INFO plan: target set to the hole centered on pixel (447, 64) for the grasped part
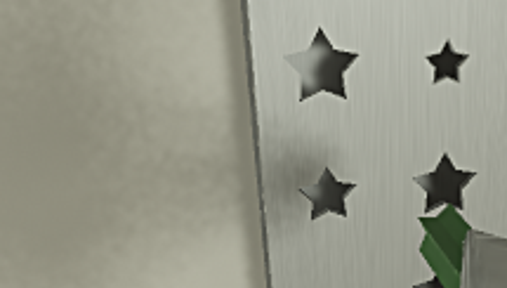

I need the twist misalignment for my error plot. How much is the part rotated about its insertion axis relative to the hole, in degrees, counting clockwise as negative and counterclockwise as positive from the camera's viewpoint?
-16°

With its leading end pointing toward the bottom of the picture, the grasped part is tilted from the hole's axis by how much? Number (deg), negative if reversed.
0

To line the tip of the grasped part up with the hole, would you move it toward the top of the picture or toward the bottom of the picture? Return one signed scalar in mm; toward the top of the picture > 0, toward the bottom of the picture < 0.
23.1

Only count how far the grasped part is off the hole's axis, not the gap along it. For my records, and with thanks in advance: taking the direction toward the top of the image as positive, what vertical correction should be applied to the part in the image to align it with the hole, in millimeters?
+23.1 mm

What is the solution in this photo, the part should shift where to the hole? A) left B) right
B

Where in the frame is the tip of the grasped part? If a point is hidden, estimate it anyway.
x=440, y=229

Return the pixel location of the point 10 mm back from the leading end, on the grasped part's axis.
x=453, y=245

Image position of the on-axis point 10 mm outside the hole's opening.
x=456, y=69

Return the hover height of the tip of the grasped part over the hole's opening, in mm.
82.7 mm

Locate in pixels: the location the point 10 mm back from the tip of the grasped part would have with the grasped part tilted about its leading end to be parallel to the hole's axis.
x=453, y=245

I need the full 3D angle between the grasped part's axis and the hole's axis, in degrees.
0°
